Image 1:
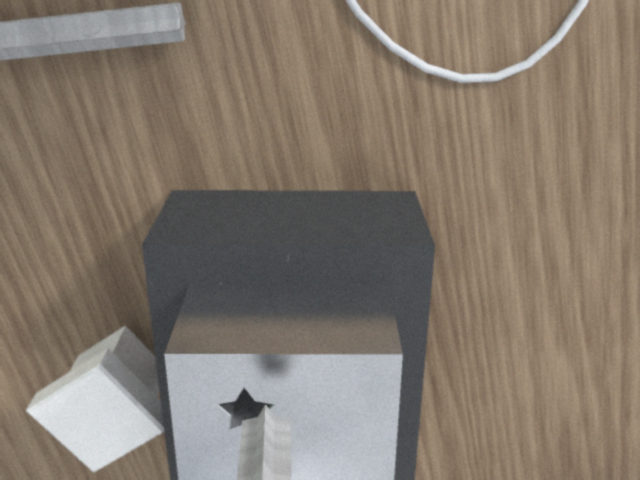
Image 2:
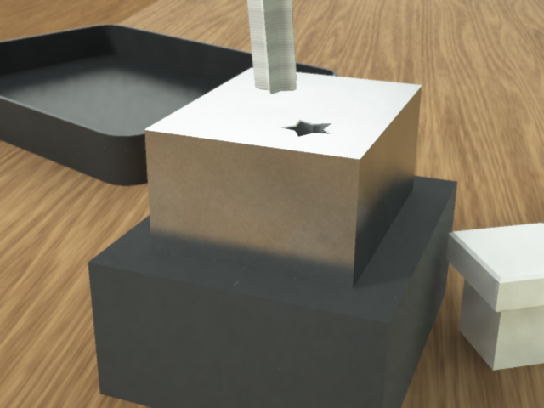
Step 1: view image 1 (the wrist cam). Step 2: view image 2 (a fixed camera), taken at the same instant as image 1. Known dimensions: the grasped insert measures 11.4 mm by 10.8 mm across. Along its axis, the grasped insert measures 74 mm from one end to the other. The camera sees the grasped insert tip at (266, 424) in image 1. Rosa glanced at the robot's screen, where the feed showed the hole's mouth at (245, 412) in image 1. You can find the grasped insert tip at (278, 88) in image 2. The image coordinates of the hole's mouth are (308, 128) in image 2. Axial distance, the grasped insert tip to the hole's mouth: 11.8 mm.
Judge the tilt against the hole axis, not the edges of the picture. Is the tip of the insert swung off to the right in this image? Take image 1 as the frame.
No.
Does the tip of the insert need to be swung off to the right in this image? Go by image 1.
Yes.
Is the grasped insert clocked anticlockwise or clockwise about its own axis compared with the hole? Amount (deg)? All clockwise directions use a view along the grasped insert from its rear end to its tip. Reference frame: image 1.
2° anticlockwise
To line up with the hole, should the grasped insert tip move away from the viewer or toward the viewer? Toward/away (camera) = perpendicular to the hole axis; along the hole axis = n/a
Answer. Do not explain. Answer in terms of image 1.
away
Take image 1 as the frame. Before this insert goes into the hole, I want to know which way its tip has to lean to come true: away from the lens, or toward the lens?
Toward the lens
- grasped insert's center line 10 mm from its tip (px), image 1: (265, 451)
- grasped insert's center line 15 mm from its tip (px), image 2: (274, 31)
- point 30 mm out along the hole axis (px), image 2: (311, 14)
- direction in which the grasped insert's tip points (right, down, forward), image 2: [0.07, 0.88, 0.46]
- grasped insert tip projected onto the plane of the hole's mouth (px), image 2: (277, 131)
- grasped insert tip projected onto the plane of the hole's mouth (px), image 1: (270, 393)
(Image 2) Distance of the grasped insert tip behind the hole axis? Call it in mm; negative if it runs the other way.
-4
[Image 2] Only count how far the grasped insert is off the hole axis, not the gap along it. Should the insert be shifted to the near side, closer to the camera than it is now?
No
